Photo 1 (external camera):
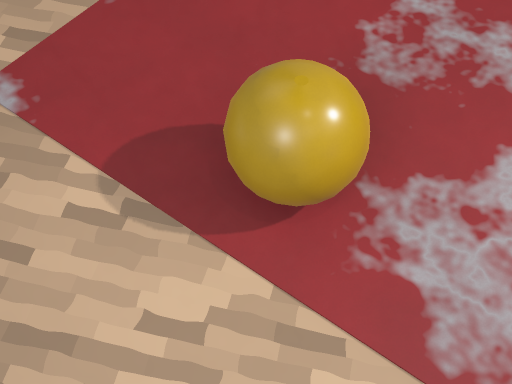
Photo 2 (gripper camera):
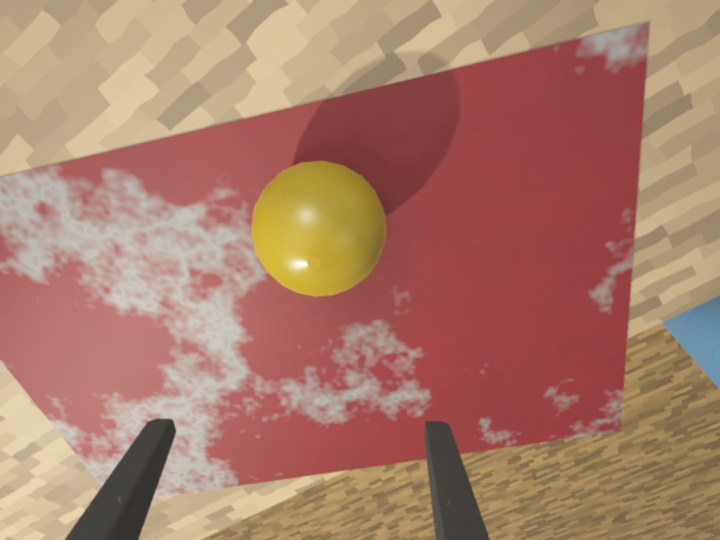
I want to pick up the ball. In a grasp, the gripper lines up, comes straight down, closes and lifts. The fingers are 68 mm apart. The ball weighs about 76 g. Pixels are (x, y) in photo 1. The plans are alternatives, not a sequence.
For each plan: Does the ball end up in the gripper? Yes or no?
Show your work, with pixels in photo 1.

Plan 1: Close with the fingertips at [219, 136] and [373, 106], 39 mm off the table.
Way in: clear.
The fingers overlap it by 23 mm from their tips.
Width at the pads: 59 mm
Once gripped, the pads press on it about 10° from head-on.
Weight: about 76 g
Center of mass: [296, 133], 0 mm horizontally from the middle of where it's gripped
The pads can hold that.
Answer: Yes

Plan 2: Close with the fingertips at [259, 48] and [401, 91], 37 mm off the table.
Way in: clear.
Between the pads: nothing. They close 3 mm to the side of it.
Answer: No

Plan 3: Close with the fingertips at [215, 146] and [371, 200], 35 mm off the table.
Way in: clear.
The fingers overlap it by 20 mm from their tips.
They meet a corner or a slope.
That's too steep for friction to hold.
Answer: No

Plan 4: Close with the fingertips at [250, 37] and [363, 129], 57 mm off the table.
Way in: clear.
The fingers overlap it by 6 mm from their tips.
They meet a corner or a slope.
That's too steep for friction to hold.
Answer: No

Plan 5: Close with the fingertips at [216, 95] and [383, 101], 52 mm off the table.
Way in: clear.
The fingers overlap it by 10 mm from their tips.
They meet a corner or a slope.
That's too steep for friction to hold.
Answer: No
